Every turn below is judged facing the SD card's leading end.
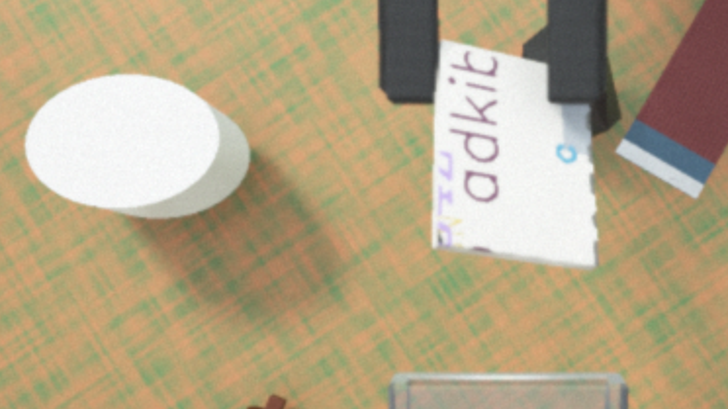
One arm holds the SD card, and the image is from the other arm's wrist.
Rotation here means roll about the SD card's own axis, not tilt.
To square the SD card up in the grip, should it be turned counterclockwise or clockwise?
counterclockwise

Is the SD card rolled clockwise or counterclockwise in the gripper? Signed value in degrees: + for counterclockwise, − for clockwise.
-22
